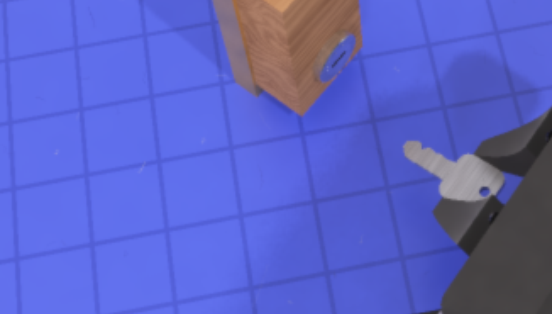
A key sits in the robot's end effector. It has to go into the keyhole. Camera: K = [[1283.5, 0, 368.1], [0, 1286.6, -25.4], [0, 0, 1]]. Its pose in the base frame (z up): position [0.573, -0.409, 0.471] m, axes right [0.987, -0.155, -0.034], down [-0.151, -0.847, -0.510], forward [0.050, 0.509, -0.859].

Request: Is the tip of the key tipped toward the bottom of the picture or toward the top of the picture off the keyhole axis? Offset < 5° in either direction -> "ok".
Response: ok
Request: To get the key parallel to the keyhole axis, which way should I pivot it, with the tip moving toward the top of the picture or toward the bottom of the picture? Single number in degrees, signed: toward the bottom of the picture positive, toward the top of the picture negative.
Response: -3.6
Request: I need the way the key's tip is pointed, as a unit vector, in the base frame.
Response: [-0.67, 0.72, -0.20]
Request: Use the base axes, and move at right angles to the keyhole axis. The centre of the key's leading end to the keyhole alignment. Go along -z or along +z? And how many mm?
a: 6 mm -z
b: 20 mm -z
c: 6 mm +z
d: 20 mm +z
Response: c
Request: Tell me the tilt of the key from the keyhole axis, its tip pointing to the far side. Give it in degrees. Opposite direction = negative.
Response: 10.8
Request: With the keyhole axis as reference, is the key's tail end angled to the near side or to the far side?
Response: Near side
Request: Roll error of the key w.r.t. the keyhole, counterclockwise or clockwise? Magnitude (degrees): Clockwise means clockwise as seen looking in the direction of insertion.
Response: Hard to tell from this view: somewhere between 28.0° clockwise and 8.0° counterclockwise. I'd look again from closer, or from another side.
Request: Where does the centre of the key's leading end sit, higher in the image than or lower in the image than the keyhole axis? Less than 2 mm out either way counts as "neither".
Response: Lower
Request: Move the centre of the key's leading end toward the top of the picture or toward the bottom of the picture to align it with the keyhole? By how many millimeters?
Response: 12 mm up
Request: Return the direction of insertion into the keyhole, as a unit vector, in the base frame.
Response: [-0.68, 0.73, 0.00]
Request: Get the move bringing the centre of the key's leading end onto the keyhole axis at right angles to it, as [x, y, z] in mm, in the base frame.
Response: [7.8, 7.3, 6.1]
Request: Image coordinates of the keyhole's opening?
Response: (338, 59)
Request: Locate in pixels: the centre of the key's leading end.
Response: (405, 144)
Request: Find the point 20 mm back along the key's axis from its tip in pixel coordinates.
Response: (448, 170)
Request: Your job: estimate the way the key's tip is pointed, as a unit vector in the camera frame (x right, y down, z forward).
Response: [-0.76, -0.40, 0.50]
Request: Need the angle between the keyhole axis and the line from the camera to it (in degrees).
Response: 71.3
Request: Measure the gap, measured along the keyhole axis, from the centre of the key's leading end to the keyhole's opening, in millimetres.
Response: 40
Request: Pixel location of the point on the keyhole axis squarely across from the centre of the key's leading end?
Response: (422, 117)
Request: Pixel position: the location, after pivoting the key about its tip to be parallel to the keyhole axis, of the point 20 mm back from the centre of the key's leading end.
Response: (449, 175)
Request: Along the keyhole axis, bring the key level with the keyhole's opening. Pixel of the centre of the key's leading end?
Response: (322, 86)
